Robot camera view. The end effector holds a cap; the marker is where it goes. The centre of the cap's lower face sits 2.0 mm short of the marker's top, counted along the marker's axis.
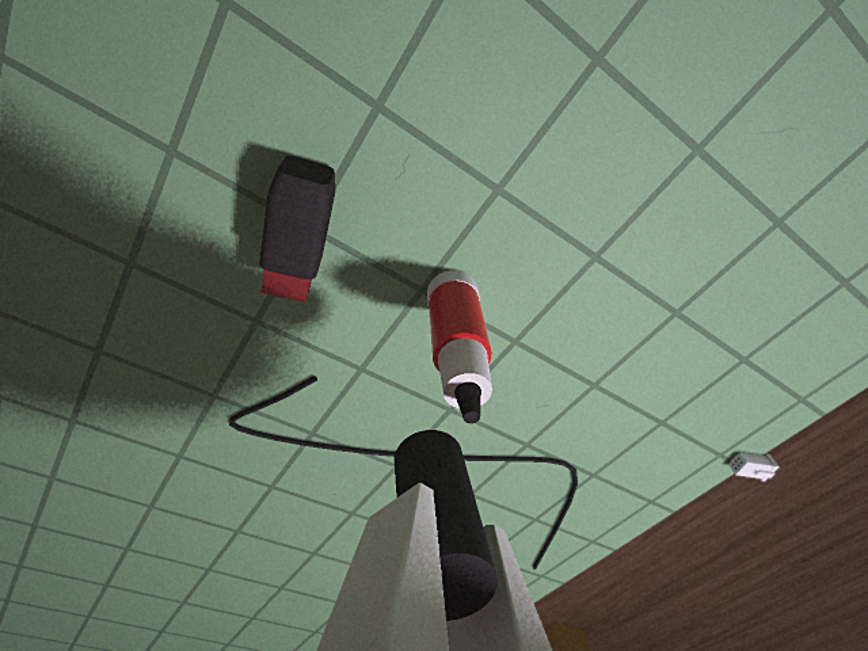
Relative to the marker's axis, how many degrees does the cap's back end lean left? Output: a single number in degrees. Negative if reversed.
-5
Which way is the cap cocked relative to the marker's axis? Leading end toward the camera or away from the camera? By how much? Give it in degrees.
Away, 12 degrees
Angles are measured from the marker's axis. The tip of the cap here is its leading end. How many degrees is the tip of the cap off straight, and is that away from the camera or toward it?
12°, away from the camera
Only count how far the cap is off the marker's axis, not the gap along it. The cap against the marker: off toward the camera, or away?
away
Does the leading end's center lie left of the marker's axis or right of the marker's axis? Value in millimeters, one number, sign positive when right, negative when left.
-11.5
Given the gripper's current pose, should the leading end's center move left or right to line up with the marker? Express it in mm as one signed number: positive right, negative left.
11.5
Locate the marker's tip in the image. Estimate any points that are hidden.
[471, 417]
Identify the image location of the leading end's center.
[428, 457]
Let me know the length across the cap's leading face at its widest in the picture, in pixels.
69 px
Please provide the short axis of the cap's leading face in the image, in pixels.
55 px
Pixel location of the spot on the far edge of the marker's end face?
[472, 423]
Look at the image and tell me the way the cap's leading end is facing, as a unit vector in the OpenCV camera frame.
[-0.12, -0.39, 0.91]
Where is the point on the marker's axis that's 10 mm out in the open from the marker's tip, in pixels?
[477, 450]
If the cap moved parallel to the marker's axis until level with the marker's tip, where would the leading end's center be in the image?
[427, 451]
